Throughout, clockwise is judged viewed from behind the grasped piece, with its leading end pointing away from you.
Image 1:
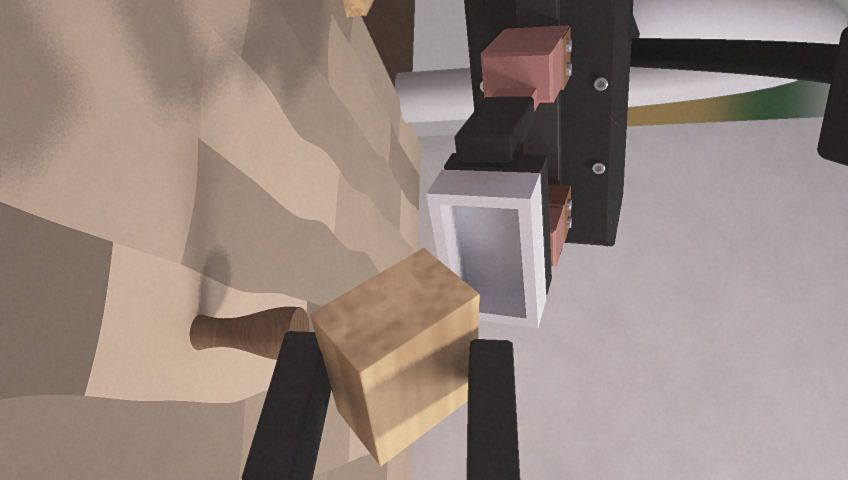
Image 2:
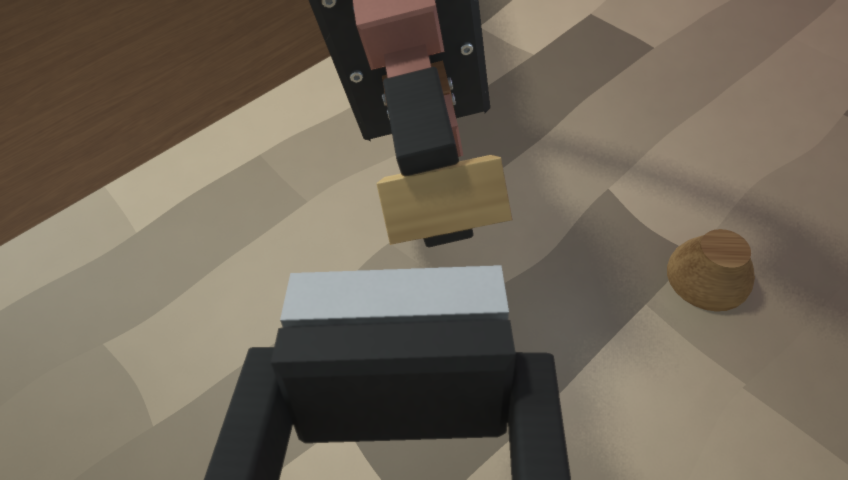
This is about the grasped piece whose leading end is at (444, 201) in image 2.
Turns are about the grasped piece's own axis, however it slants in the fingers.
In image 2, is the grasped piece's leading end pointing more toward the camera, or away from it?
toward
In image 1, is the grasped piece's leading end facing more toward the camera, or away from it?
away
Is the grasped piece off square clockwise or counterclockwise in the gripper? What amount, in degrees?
3° counterclockwise
